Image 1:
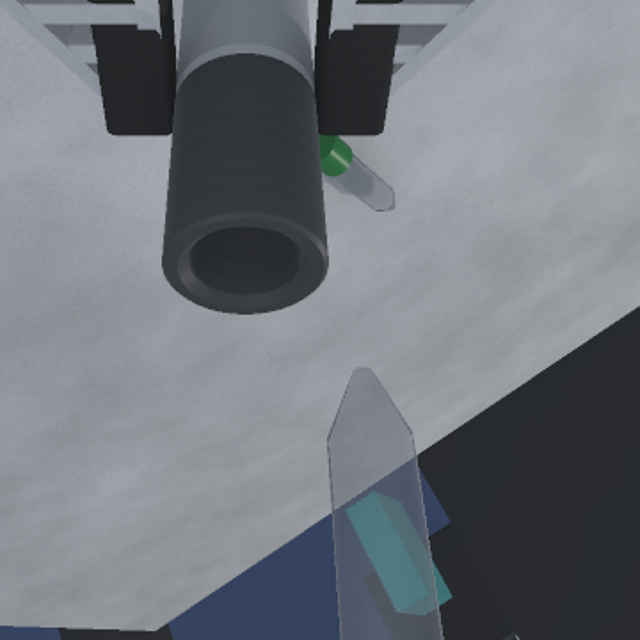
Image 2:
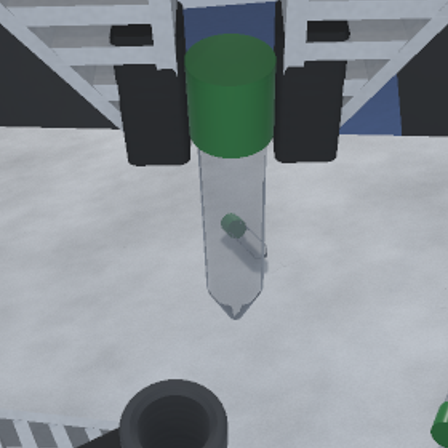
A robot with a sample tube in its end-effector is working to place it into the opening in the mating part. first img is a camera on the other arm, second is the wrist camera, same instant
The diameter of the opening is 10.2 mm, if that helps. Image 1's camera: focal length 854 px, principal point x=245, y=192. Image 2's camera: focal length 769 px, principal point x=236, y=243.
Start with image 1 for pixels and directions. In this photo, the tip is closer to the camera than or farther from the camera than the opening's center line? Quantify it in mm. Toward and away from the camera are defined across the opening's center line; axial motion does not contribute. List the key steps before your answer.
Image 1: tip at x=362, y=372, opening at x=245, y=269
Image 2: tip at x=235, y=314, opening at x=173, y=423
Let g be the gap along the axis, d the offset away from image 1's camera, and s the offset to the right in image 1
s ≈ 10.6 mm
In image 1 it looks 10.5 mm out along the axis: 0.8 g + 0.6 d - 0.05 s = 10.5
In image 2 it looks 10.8 mm across the axis (right is positive): 0.9 d - 0.44 s = 10.8
Solving: g = 0.9 mm, d = 17.2 mm
So: 17.2 mm farther
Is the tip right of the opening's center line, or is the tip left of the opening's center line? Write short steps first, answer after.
Tip at x=362, y=372, opening at x=245, y=269
Gap along the axis ≈ 0.9 mm
Pushed straight in, it lands at x=361, y=364
Its miss has a component of 110.4 px right
Scale that way ≈ 10.4 px/mm
Offset = 110.4 / 10.4 = 10.6 mm
So: right
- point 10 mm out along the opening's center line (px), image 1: x=245, y=368
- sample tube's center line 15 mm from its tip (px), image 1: x=378, y=515
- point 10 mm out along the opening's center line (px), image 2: x=170, y=383
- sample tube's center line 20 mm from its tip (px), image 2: x=233, y=223
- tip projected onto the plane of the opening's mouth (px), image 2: x=235, y=318
